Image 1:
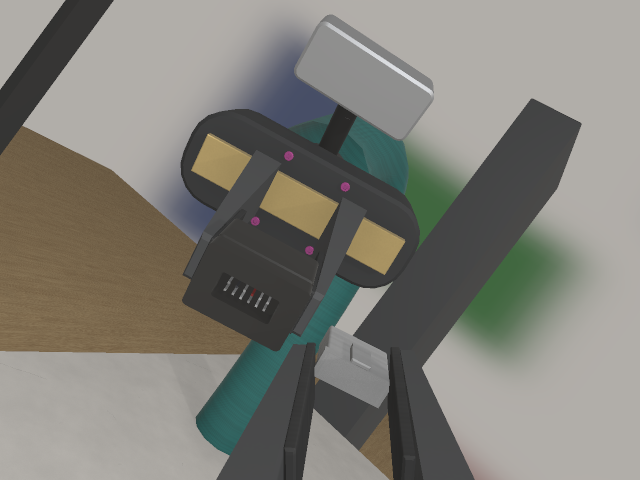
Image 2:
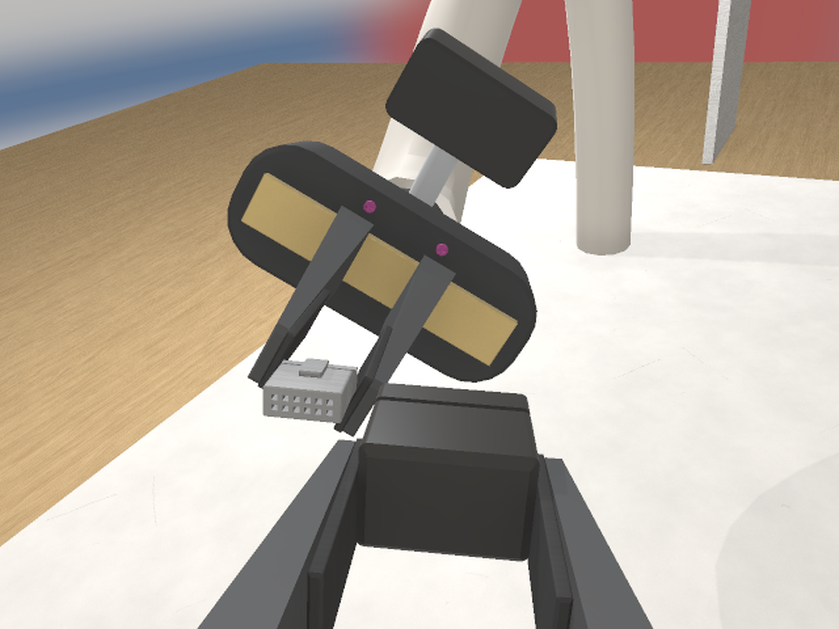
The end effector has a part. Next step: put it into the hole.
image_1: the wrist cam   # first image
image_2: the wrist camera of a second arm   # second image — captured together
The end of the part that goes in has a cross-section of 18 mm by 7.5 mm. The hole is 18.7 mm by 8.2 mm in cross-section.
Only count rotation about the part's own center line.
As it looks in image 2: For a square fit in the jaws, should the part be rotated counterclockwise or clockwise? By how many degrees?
26° clockwise
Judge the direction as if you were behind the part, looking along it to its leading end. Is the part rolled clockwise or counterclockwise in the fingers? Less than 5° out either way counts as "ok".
Clockwise
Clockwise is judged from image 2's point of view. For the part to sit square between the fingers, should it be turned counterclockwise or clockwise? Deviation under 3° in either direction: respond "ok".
Clockwise
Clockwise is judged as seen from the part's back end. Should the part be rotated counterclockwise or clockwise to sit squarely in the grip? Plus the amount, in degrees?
26° counterclockwise
